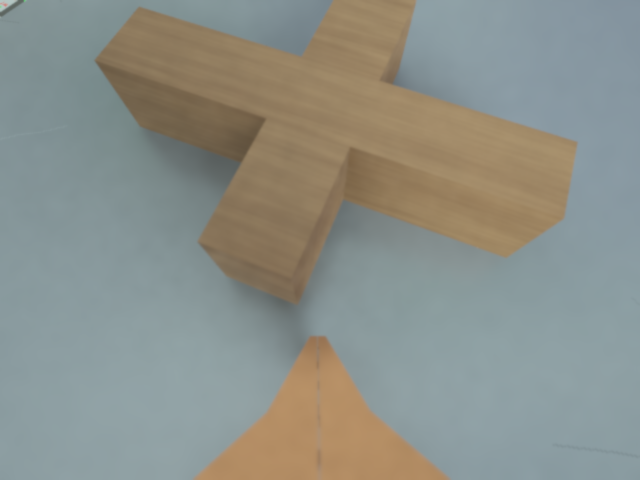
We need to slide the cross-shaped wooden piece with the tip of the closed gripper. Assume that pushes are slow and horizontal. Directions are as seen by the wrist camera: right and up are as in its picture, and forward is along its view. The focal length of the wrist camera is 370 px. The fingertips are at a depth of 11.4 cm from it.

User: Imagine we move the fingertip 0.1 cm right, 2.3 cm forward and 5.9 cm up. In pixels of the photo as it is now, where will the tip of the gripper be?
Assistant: (320, 178)

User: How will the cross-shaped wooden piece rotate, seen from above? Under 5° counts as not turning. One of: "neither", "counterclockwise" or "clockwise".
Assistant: clockwise
